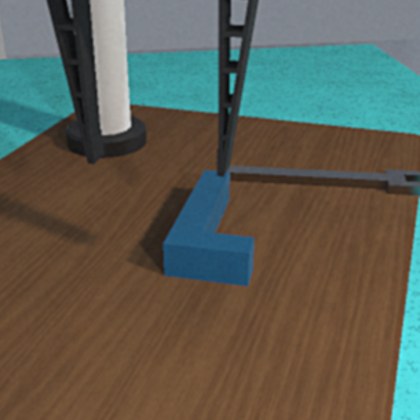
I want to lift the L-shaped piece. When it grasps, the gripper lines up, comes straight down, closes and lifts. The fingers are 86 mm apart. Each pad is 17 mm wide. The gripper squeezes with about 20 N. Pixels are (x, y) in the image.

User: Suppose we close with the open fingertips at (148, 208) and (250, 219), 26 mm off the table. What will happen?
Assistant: It's held firmly, and lifts cleanly.
